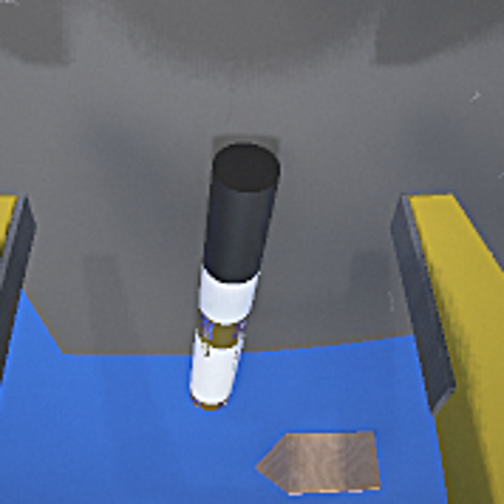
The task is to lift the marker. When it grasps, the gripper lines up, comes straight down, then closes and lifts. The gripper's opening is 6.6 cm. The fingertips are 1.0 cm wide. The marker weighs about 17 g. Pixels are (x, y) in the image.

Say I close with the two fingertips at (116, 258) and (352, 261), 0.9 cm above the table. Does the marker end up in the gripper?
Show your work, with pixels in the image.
Way in: clear.
The fingers overlap it by 0.7 cm from their tips.
Width at the pads: 1.5 cm
Once gripped, the pads press on it about 15° from head-on.
Weight: about 17 g
Center of mass: (223, 311), 3.0 cm horizontally from the middle of where it's gripped
The pads can hold that.
Answer: Yes.
